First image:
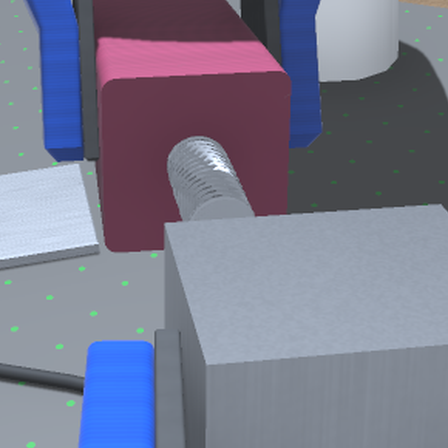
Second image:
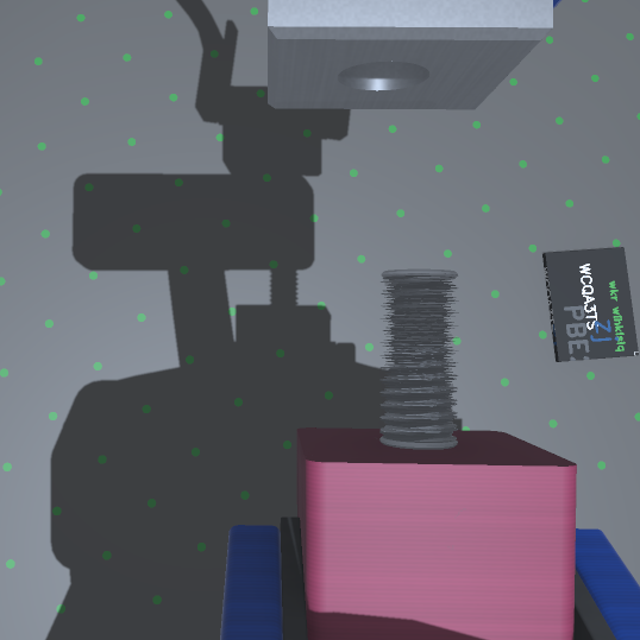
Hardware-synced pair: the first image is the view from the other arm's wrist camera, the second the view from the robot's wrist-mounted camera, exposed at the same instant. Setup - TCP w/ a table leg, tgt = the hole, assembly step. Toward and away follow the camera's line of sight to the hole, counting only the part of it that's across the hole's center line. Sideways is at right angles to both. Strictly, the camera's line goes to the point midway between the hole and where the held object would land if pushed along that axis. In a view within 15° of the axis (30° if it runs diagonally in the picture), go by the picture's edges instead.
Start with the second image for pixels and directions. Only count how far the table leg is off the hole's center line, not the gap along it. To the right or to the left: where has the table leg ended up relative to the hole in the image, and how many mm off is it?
To the right, 4 mm
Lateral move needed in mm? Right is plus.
-4 mm
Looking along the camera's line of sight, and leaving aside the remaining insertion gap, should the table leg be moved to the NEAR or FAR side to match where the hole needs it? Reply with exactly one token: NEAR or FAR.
NEAR
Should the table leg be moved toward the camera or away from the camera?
toward the camera
